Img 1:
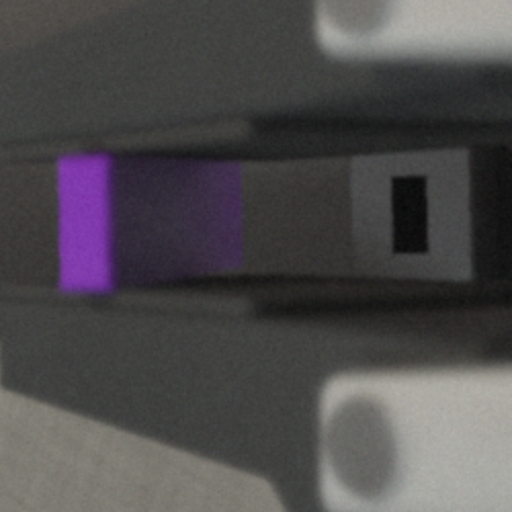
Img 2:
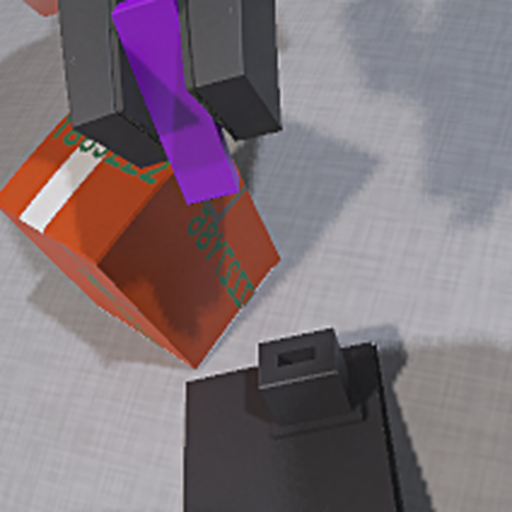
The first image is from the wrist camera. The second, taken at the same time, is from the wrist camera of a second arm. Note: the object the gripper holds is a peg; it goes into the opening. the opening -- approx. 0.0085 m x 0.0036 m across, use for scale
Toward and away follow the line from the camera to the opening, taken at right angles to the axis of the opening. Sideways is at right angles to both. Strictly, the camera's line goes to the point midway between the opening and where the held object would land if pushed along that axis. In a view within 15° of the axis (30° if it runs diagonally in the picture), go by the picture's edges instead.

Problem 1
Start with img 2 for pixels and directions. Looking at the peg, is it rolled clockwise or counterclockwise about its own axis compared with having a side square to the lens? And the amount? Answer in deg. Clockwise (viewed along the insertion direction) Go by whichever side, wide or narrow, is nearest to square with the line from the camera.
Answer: clockwise, 17 deg
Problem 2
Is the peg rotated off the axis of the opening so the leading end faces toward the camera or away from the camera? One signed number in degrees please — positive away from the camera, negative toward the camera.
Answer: -3
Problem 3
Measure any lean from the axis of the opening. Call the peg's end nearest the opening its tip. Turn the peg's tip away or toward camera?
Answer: away
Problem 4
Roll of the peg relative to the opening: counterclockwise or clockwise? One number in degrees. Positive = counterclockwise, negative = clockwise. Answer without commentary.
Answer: -1
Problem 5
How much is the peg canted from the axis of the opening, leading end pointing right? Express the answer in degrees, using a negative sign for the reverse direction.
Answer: -1
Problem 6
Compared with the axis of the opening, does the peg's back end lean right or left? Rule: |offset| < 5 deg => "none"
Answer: none
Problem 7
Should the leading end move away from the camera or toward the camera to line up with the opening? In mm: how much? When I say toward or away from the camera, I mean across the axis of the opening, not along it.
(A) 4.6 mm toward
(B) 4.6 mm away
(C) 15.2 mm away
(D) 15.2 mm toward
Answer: B
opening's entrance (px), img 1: x=409, y=214
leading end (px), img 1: x=221, y=215
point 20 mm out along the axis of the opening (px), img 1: x=369, y=216
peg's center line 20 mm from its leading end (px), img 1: x=150, y=219
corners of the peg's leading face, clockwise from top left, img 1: x=199, y=164, x=242, y=163, x=244, y=266, x=201, y=266
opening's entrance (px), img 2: x=296, y=356
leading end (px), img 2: x=214, y=193
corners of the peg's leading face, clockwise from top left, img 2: x=190, y=193, x=240, y=181, x=239, y=193, x=188, y=206
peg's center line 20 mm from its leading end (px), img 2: x=173, y=85
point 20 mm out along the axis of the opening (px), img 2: x=270, y=296
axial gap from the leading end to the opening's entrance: 51.1 mm
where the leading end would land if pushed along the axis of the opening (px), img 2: x=295, y=375
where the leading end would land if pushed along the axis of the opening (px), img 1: x=360, y=212
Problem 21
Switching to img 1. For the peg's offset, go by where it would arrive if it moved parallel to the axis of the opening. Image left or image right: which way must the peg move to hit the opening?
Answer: Image right
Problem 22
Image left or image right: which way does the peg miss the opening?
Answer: Image left
